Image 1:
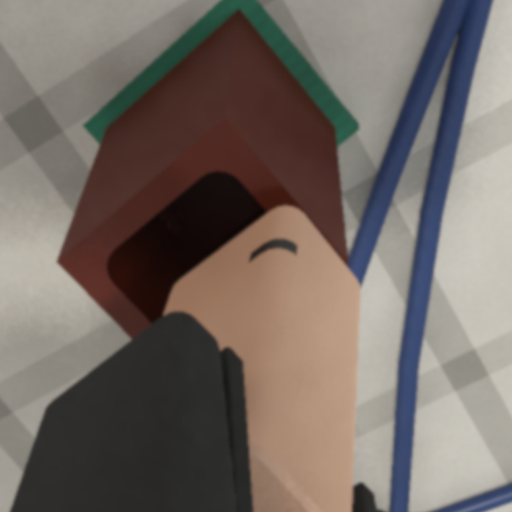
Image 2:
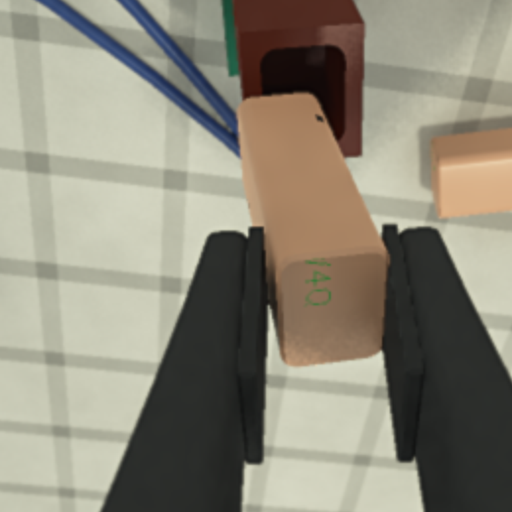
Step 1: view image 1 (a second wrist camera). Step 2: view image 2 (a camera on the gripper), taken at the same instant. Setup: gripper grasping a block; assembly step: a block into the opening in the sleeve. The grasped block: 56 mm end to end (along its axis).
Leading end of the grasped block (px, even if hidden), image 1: (265,292)
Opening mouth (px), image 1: (201,262)
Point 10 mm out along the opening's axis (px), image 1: (196,295)
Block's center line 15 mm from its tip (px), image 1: (254,346)
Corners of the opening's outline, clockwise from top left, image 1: (95,265), (221,159), (308,260), (182,356)
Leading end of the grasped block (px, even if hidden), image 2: (279,142)
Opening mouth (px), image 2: (304,98)
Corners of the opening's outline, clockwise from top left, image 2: (258,49), (346,43), (345,142), (265,149)
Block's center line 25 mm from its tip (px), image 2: (299,204)
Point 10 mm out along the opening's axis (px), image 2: (310,120)
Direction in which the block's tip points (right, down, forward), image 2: [-0.16, -0.59, 0.79]
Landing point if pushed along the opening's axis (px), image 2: (276,127)
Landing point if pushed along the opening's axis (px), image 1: (265,269)
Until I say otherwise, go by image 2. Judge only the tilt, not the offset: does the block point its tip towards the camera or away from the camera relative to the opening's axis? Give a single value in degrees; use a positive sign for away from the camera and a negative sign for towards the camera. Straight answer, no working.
2
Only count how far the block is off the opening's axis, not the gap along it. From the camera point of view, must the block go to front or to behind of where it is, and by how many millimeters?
To front, 5 mm
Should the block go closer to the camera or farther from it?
Closer
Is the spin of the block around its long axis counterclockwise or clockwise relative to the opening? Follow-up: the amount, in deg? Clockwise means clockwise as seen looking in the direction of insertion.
1° clockwise
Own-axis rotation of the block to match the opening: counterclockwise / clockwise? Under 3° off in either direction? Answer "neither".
neither
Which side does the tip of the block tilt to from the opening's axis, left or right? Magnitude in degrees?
3° left
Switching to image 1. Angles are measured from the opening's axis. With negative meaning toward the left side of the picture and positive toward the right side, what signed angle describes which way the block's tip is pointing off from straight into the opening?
+4°
